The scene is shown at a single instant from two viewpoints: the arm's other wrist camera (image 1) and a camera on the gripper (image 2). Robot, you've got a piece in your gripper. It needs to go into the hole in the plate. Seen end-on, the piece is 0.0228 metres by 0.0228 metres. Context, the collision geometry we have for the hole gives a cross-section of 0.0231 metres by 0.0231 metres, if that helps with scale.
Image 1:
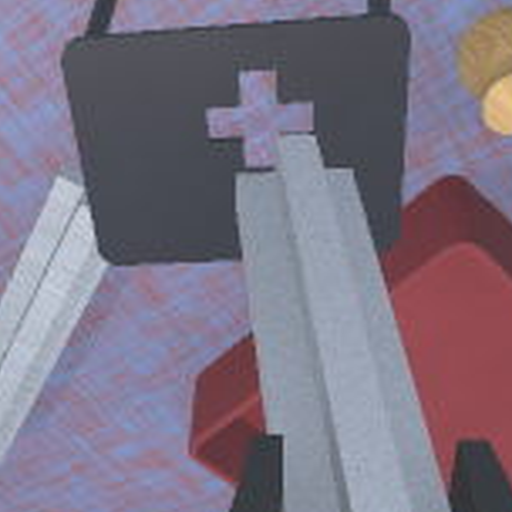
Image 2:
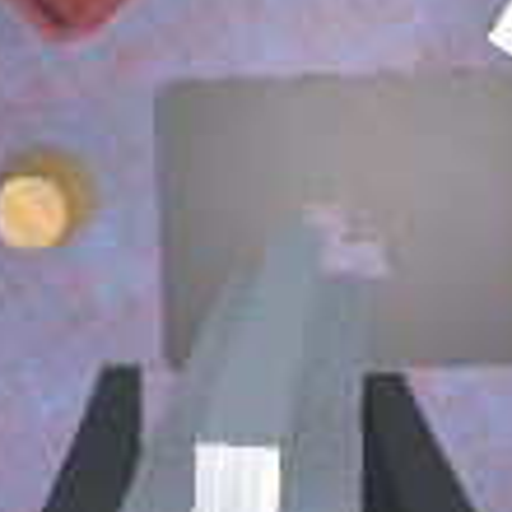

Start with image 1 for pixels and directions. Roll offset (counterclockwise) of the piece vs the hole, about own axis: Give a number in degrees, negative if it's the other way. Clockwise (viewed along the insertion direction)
-4
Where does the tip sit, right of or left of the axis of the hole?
right
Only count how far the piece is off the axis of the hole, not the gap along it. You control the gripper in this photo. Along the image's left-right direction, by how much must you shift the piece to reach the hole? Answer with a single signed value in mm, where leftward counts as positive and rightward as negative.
+7.4 mm
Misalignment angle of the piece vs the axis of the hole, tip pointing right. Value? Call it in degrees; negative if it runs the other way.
-7
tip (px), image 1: (292, 188)
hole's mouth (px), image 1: (259, 122)
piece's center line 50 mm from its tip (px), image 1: (326, 345)
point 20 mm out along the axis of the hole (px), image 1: (257, 171)
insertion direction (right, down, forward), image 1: [0.08, -0.75, 0.66]
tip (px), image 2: (298, 291)
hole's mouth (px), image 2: (327, 264)
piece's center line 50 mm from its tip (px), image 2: (279, 372)
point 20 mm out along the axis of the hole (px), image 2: (337, 286)
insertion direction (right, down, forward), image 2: [-0.05, -0.18, 0.98]
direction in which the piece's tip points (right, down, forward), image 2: [0.07, -0.19, 0.98]
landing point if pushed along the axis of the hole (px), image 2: (288, 262)
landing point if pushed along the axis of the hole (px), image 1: (293, 123)
